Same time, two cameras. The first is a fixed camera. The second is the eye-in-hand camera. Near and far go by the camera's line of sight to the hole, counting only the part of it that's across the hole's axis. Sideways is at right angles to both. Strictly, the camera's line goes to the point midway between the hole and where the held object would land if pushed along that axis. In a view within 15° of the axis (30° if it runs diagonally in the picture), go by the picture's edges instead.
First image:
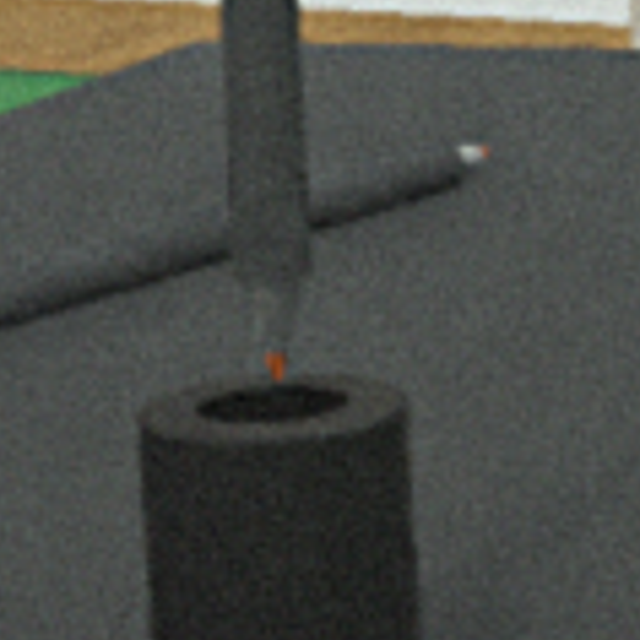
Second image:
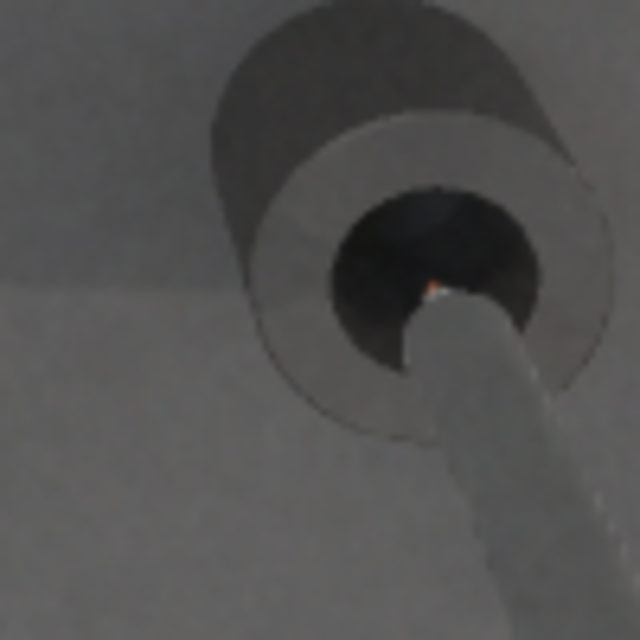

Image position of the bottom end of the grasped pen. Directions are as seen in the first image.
(277,379)
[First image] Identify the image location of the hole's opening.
(271,404)
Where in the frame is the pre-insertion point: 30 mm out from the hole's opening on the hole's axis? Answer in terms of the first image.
(251,68)
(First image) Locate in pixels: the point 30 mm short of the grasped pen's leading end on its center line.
(261,44)
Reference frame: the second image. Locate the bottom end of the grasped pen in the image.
(433,289)
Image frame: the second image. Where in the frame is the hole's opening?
(435,283)
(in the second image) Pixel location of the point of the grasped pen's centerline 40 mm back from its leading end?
(560,570)
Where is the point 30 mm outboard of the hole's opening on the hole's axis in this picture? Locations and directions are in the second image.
(521,486)
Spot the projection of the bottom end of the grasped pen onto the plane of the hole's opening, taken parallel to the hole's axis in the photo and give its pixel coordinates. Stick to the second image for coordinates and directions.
(427,276)
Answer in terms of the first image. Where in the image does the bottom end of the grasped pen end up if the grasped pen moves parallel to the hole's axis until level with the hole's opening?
(279,403)
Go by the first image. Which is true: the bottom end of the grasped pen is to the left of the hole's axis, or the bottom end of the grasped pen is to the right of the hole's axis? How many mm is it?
right, 0.6 mm
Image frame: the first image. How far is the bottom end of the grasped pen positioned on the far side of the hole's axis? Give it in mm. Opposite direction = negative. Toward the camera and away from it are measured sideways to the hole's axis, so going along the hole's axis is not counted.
+0.3
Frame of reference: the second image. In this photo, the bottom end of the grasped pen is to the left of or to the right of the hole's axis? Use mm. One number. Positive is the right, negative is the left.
-0.3
